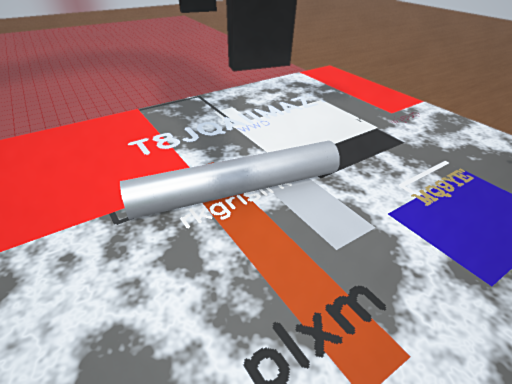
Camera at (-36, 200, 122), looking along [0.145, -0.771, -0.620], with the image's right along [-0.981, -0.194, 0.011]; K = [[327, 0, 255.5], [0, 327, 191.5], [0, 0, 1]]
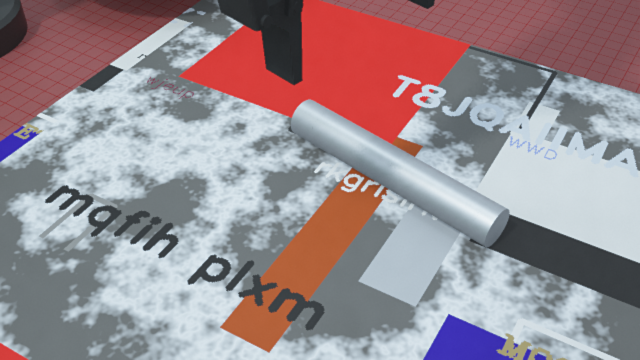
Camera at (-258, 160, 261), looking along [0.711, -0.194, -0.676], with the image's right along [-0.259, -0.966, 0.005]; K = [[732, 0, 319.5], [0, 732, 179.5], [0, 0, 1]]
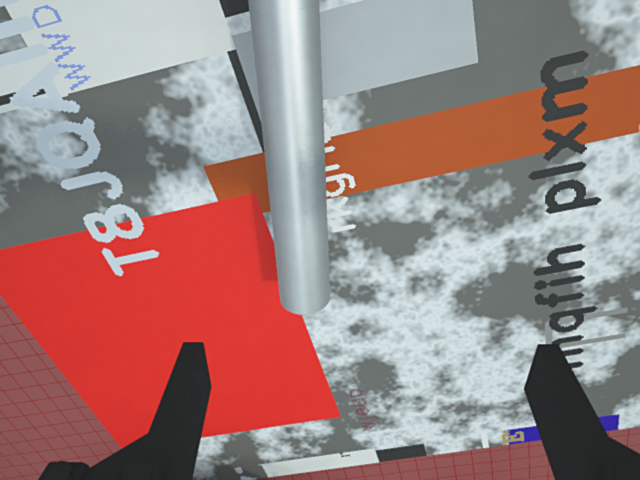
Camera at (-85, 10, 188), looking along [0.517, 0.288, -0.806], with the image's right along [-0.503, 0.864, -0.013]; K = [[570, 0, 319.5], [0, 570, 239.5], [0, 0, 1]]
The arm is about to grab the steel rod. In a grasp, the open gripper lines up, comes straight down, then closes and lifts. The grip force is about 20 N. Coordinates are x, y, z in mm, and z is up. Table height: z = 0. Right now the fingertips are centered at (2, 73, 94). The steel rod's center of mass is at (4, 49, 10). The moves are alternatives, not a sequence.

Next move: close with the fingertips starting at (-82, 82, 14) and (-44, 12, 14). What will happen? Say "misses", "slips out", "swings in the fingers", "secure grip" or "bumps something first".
bumps something first

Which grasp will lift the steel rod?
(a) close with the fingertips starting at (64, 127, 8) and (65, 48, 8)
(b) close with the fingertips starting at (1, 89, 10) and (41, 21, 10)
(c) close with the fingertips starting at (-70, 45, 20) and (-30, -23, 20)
(b)

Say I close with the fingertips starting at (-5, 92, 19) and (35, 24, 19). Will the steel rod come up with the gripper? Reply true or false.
false
